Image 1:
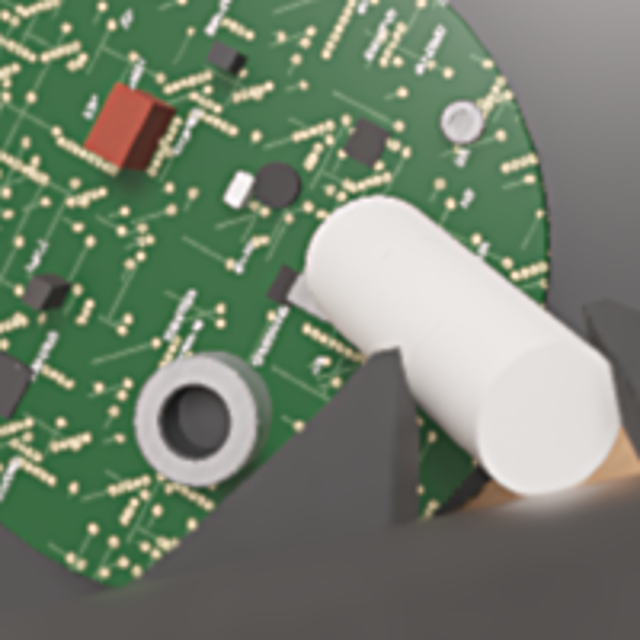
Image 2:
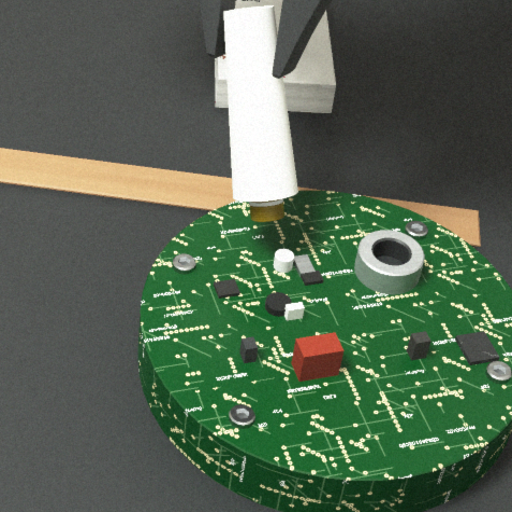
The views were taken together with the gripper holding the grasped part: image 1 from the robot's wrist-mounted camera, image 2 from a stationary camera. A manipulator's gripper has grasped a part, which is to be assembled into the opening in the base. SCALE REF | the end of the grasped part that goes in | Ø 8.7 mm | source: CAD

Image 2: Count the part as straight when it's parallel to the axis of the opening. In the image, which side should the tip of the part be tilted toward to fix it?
Left
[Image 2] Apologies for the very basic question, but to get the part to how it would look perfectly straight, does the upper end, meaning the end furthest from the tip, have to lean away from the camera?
No
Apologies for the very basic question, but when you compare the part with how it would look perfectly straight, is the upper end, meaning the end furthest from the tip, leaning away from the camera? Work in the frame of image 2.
Yes
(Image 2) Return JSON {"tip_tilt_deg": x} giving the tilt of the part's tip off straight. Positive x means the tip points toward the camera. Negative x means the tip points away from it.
{"tip_tilt_deg": 28.1}
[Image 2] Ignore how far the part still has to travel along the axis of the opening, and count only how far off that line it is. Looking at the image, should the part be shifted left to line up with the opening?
No
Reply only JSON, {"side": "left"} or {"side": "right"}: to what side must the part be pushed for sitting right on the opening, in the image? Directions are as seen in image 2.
{"side": "right"}
